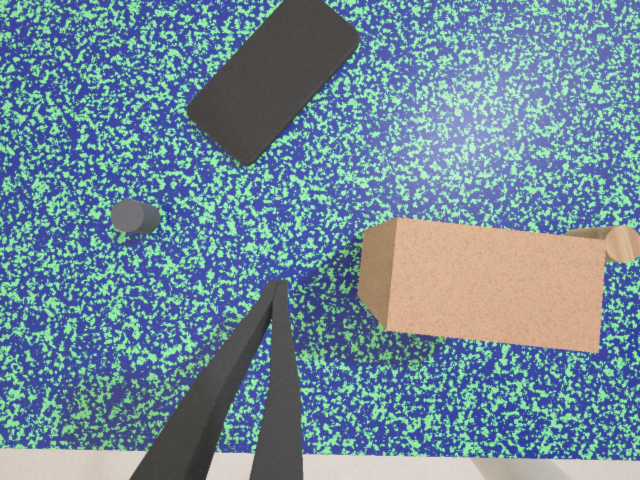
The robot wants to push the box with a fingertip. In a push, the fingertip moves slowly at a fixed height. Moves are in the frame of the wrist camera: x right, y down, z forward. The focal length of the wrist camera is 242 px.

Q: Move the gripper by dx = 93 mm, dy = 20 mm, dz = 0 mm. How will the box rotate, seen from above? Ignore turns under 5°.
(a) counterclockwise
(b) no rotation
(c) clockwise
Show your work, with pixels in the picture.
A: The push goes from [278, 287] to [431, 319].
In the picture, it goes mostly right.
The center of mass is at [449, 275]. Projected to the push's height, it's at [469, 279].
The push's line passes below the center of mass.
Pushing right, below the center of mass, turns it counterclockwise.
Answer: a

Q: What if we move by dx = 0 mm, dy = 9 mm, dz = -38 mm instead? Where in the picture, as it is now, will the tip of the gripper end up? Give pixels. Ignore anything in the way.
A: [264, 324]

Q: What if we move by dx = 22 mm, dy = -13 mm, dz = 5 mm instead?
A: [315, 265]

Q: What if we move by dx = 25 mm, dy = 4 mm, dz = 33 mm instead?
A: [319, 283]

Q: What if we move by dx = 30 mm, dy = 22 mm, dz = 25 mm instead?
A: [327, 311]

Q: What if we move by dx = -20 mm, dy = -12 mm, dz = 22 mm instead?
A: [256, 264]

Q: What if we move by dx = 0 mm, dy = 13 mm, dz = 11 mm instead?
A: [281, 304]

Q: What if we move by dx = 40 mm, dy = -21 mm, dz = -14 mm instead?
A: [346, 255]

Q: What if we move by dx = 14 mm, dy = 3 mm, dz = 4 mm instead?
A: [302, 290]
